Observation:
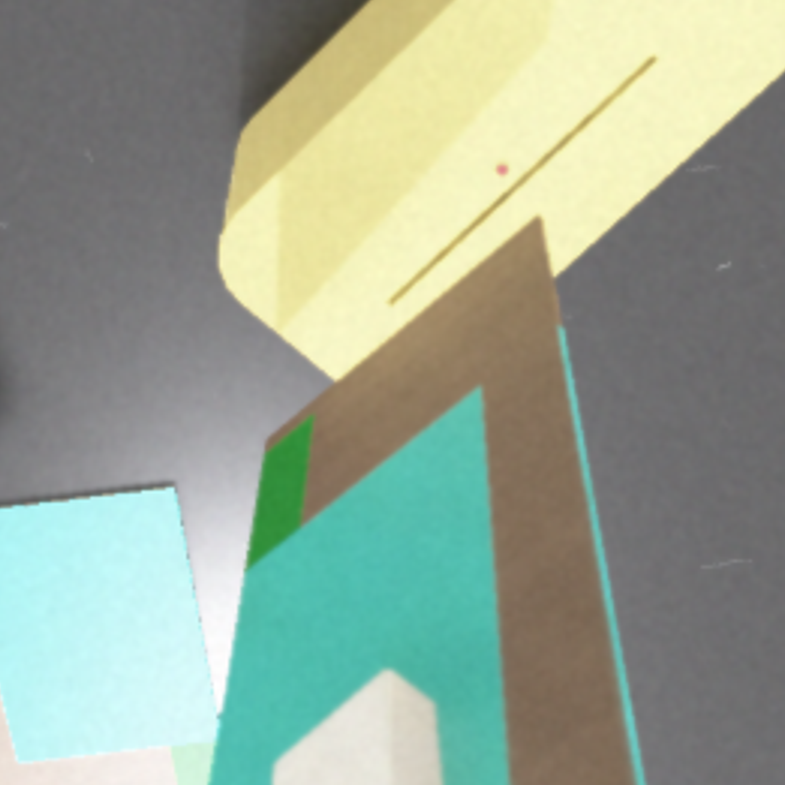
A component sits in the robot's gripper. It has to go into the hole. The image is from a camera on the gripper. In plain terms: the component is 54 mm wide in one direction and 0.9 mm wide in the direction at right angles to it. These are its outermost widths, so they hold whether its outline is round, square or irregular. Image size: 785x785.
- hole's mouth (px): (518, 184)
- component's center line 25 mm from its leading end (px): (395, 459)
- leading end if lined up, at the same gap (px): (531, 222)
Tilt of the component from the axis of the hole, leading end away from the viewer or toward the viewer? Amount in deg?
3° toward
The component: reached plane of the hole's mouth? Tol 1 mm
no
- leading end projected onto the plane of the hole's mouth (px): (394, 287)
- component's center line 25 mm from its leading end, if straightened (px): (410, 446)
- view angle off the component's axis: 36°
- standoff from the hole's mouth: 11.8 mm
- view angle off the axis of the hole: 27°
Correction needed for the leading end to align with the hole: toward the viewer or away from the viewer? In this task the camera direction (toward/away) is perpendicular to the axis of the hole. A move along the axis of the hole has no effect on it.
toward
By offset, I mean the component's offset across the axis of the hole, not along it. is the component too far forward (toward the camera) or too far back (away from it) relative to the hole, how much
too far back, 12.6 mm
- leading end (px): (398, 331)
